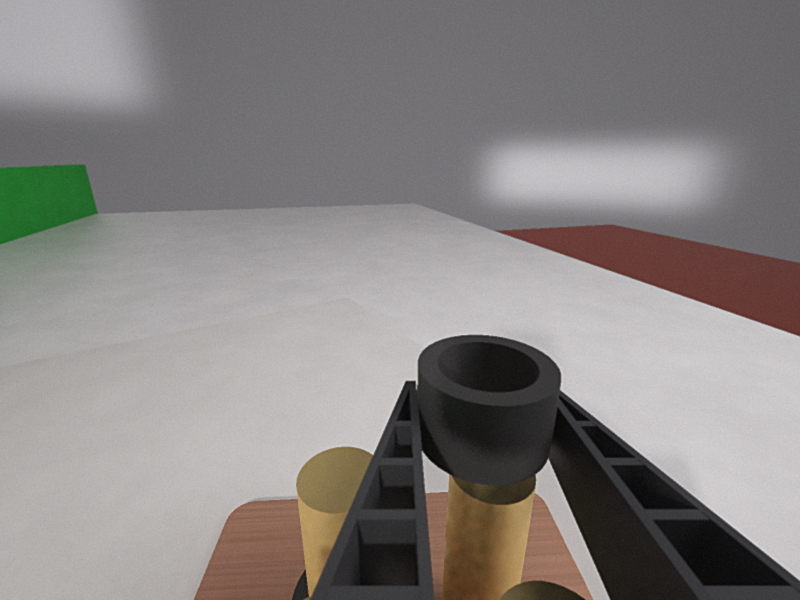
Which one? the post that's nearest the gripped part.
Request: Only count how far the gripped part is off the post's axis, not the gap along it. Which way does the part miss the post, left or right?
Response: left
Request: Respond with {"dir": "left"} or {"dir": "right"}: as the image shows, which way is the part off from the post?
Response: {"dir": "left"}
